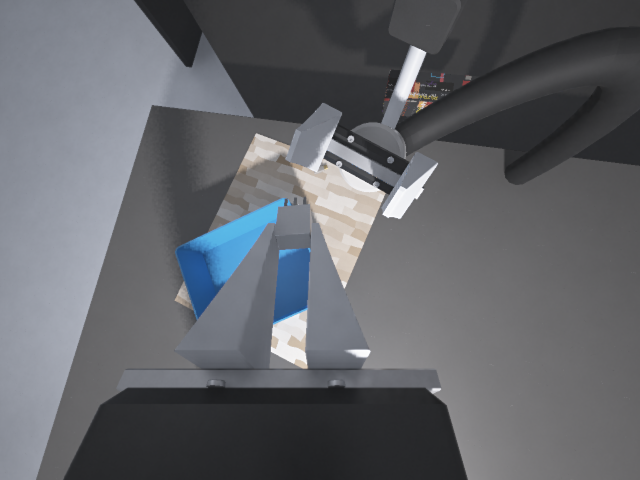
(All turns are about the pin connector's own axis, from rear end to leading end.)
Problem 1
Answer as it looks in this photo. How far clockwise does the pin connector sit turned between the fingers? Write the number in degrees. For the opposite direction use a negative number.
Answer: -5
